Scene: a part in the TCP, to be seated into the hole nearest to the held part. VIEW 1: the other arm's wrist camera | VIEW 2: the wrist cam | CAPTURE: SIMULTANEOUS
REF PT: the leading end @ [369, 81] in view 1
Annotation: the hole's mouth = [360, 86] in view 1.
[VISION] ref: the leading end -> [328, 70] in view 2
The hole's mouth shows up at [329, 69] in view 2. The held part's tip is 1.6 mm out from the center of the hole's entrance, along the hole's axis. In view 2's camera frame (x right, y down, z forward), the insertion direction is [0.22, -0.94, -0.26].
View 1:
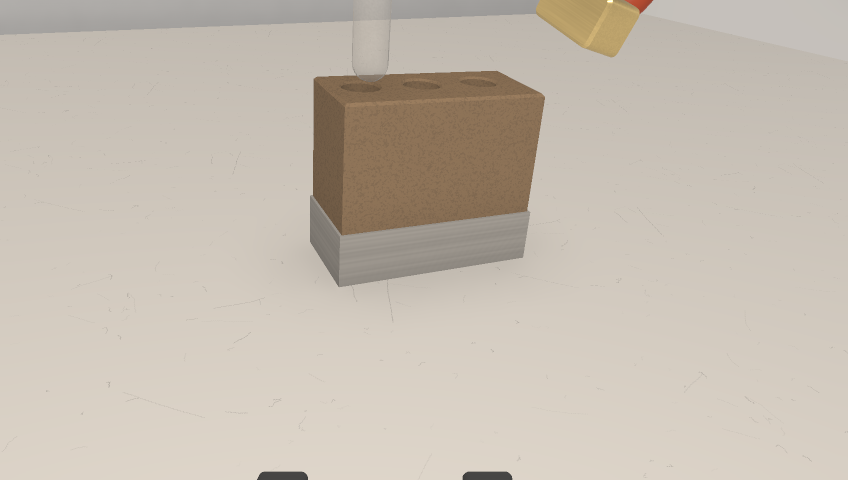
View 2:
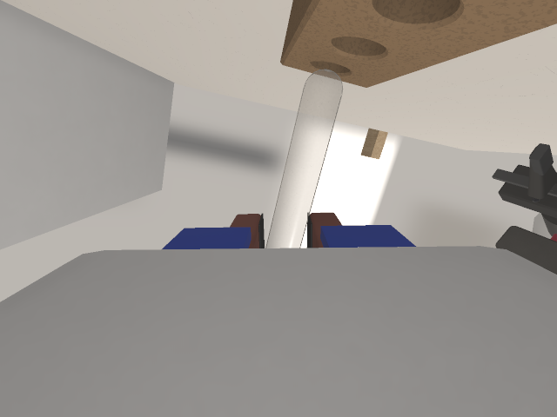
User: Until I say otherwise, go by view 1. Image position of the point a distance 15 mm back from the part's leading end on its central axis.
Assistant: [371, 41]
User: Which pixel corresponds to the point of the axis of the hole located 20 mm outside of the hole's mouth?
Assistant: [362, 33]
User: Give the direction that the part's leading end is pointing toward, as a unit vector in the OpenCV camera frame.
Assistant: [-0.08, 0.89, 0.46]
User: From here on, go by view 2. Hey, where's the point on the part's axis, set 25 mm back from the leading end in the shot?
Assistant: [309, 141]
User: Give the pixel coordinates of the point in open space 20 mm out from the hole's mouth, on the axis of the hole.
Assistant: [315, 124]
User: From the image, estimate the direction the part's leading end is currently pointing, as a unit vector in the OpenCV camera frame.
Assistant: [0.22, -0.94, -0.26]
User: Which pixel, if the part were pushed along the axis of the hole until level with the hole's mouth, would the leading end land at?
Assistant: [329, 65]
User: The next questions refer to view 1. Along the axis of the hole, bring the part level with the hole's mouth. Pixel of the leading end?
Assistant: [369, 85]
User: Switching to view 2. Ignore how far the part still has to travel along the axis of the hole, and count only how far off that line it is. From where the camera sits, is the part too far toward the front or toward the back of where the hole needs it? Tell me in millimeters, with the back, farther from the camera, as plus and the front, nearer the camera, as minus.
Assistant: -4.4 mm
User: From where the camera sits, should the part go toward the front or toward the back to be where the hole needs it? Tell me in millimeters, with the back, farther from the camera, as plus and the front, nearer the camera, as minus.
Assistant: +4.4 mm
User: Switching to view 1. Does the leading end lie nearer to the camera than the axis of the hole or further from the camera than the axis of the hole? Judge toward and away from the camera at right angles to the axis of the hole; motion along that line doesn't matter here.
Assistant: further
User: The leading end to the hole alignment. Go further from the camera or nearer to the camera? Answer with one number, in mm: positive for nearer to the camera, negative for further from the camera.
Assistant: +2.7
